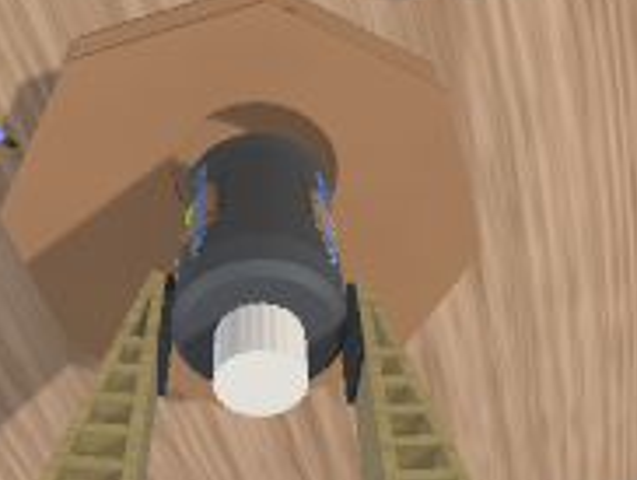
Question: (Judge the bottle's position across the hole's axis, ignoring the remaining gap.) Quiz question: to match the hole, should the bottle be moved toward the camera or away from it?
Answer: Away from it

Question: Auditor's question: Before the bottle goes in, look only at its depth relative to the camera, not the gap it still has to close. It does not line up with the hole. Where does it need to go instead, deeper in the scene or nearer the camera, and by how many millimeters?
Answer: Deeper in the scene, 1.4 mm

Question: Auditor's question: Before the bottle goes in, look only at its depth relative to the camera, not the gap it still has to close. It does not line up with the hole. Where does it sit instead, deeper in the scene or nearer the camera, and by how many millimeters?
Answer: Nearer the camera, 1.4 mm
